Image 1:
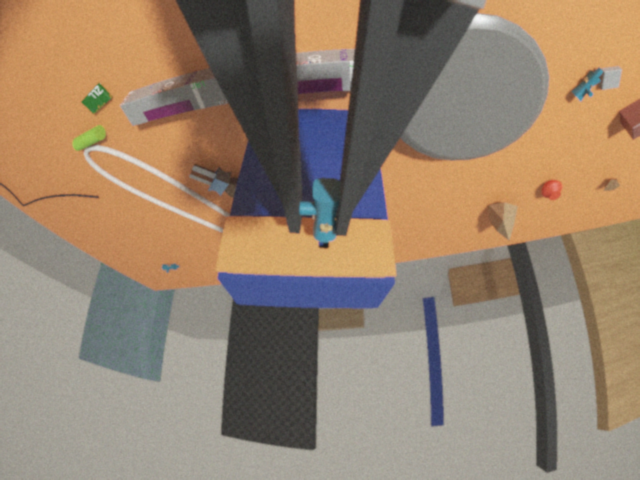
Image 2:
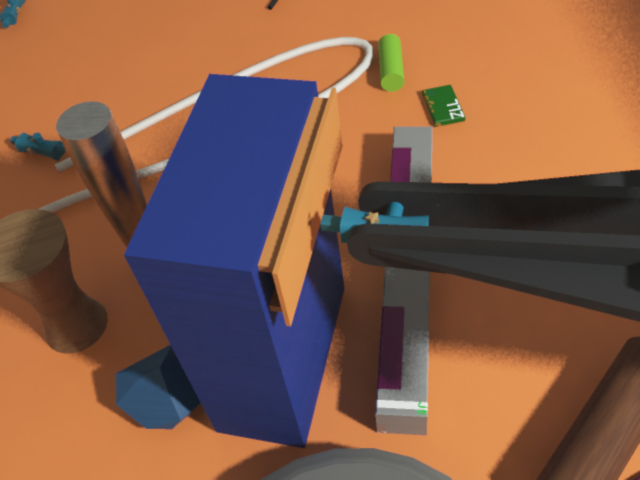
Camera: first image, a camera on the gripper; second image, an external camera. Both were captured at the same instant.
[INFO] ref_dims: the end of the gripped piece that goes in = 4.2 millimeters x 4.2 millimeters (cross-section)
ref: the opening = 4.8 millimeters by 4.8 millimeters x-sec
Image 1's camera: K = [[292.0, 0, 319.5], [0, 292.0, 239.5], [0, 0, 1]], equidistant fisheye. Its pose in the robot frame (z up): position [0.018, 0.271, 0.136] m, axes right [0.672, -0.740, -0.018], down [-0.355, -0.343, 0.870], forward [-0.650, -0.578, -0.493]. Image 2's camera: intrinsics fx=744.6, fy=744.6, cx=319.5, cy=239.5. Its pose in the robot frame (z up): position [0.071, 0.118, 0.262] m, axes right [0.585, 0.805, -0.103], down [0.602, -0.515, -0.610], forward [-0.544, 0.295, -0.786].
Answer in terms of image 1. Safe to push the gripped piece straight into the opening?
Yes. It's lined up and straight, so push it straight in.
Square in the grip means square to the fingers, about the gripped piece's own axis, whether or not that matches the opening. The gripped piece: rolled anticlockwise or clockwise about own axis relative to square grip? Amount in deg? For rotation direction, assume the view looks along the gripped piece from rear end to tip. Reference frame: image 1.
Can't tell exactly from this view: probably between 21° clockwise and 7° anticlockwise. I'd look again from closer, or from another side.
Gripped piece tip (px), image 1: (324, 238)
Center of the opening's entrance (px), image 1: (323, 243)
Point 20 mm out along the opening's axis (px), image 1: (325, 219)
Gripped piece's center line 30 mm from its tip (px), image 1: (326, 197)
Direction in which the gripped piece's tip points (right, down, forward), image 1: [-0.02, 0.49, 0.87]
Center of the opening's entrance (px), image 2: (309, 220)
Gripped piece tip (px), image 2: (322, 222)
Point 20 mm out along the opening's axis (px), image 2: (368, 227)
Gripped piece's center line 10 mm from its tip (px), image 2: (351, 225)
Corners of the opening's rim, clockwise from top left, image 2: (309, 210), (311, 219), (308, 230), (306, 221)
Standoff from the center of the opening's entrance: 4.5 mm
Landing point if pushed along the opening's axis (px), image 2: (309, 221)
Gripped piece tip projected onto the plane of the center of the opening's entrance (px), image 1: (323, 243)
